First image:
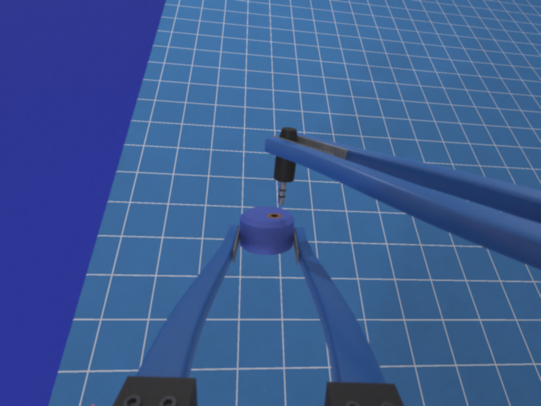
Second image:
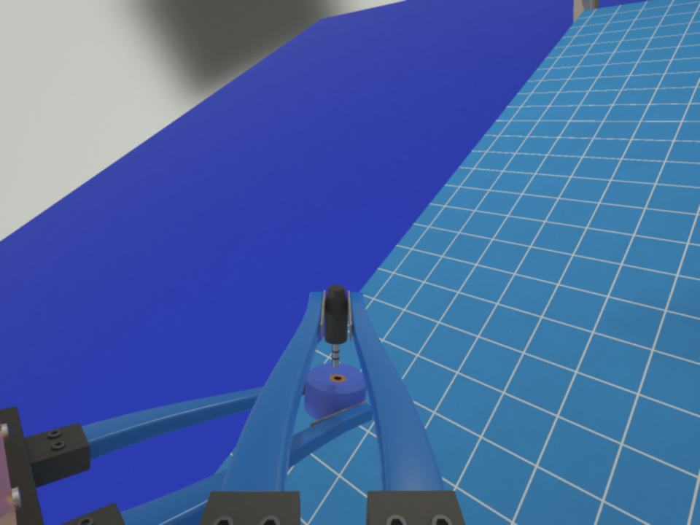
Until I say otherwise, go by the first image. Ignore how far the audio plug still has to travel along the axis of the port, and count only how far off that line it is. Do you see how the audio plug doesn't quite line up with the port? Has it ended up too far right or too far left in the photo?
It's ended up too far right.

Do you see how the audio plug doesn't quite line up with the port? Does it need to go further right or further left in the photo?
It needs to go further left.

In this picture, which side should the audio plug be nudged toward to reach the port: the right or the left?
It should be nudged toward the left.

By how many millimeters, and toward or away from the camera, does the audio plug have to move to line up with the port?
5 mm away from the camera.

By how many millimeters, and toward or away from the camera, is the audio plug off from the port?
5 mm toward the camera.

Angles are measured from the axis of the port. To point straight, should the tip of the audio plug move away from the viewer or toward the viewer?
toward

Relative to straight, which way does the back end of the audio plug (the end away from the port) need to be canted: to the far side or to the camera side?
Far side

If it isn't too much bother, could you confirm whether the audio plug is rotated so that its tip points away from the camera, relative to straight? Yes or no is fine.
Yes

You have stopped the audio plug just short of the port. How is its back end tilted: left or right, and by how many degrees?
Right, 3°

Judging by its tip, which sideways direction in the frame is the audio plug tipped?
Left

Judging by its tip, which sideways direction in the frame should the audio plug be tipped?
Right
